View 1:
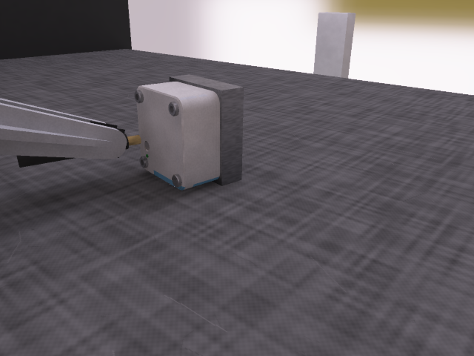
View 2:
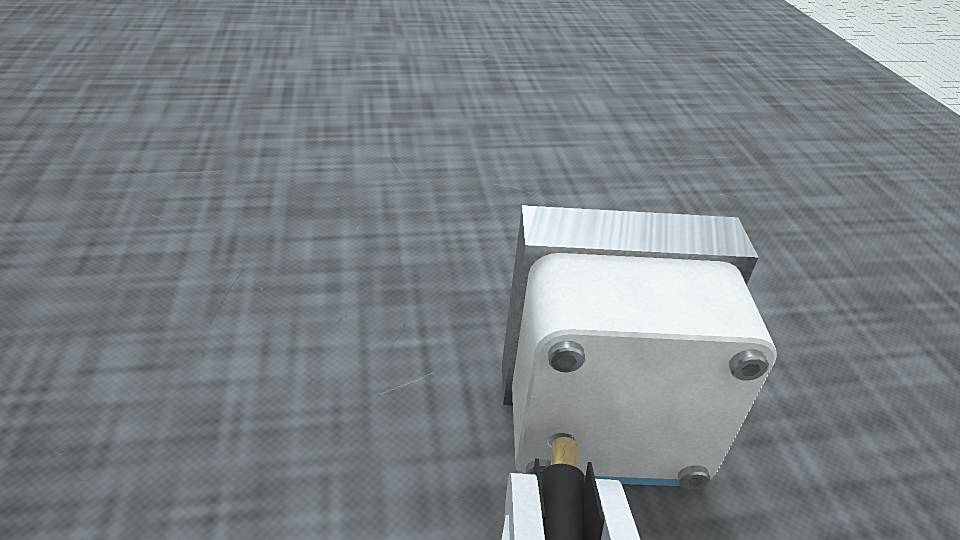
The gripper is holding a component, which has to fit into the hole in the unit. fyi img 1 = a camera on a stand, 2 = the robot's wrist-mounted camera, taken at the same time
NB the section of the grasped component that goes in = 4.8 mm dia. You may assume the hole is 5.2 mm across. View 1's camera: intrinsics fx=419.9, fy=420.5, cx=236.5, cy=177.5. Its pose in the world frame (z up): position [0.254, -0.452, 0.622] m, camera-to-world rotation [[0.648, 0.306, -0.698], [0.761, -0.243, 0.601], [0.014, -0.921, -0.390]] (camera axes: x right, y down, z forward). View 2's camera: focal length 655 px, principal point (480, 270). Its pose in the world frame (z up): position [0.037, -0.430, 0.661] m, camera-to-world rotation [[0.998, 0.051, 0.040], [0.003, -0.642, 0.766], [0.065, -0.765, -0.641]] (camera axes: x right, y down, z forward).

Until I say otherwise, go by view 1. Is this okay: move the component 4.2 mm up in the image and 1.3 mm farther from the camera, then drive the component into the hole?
No. That move goes the wrong way. Tilt the component's tail end 2° down in the image and 7° closer to the camera, pivoting on its tip. Move the component 4.2 mm down in the image and 1.3 mm farther from the camera. Then push it straight in.

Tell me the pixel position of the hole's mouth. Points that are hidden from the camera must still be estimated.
(146, 146)

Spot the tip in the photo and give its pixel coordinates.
(139, 139)

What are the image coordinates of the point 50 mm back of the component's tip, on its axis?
(36, 156)

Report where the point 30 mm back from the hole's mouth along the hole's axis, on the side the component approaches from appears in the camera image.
(92, 158)

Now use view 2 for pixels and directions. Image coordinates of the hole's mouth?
(560, 441)

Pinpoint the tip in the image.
(564, 444)

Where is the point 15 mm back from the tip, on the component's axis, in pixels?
(561, 514)

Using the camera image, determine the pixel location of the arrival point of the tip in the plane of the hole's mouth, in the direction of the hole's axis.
(563, 428)

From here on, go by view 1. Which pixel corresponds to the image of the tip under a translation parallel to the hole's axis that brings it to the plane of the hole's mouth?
(145, 138)
